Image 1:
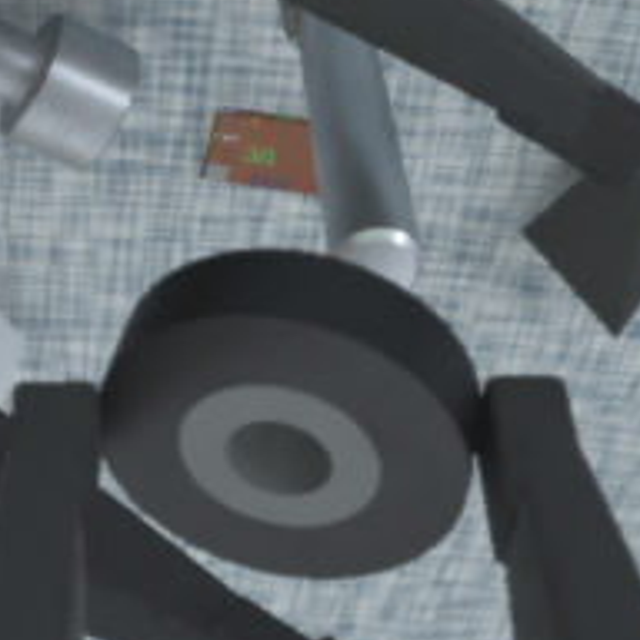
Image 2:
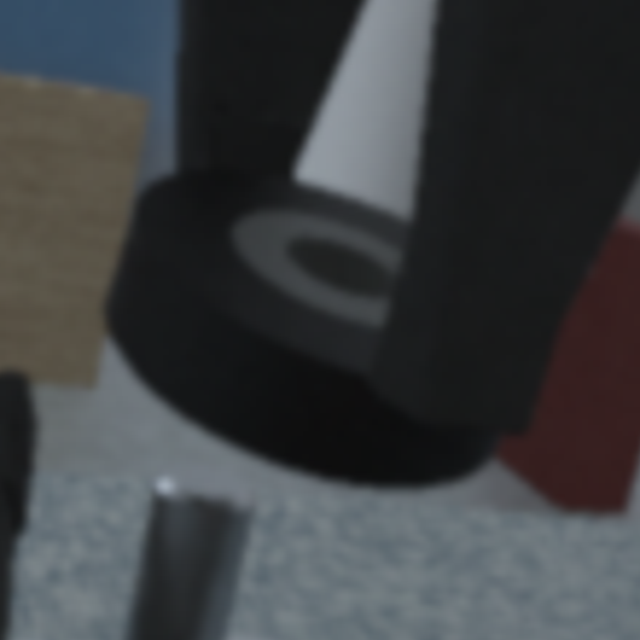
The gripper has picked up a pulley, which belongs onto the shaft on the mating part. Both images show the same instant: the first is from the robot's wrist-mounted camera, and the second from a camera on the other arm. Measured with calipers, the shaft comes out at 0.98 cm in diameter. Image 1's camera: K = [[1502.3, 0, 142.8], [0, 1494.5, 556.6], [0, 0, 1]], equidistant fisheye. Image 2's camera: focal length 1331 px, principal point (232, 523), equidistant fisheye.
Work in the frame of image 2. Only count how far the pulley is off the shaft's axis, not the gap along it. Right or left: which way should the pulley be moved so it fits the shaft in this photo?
left

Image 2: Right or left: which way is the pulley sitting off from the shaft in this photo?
right

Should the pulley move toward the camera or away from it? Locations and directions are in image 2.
away

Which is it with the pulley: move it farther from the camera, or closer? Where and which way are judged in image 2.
Move it farther from the camera, 6.6 mm.

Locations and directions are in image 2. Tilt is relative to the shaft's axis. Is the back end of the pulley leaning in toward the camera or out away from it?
toward

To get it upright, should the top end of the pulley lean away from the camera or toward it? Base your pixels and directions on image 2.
away
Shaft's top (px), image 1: (377, 270)
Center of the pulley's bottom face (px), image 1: (300, 384)
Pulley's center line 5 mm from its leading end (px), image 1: (289, 421)
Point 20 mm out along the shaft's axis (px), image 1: (399, 411)
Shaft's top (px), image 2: (207, 481)
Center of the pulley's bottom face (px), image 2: (302, 368)
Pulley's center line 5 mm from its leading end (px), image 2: (323, 318)
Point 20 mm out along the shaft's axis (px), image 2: (252, 271)
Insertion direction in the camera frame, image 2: [-0.20, 0.91, 0.36]
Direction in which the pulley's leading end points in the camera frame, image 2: [-0.31, 0.77, 0.56]
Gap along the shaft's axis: 14.0 mm
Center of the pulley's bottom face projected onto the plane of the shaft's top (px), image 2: (268, 520)
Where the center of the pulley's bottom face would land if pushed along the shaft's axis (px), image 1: (291, 288)

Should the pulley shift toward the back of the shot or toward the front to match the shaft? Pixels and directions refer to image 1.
Toward the front

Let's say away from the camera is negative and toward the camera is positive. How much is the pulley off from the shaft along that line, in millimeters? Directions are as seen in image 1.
-1.0 mm
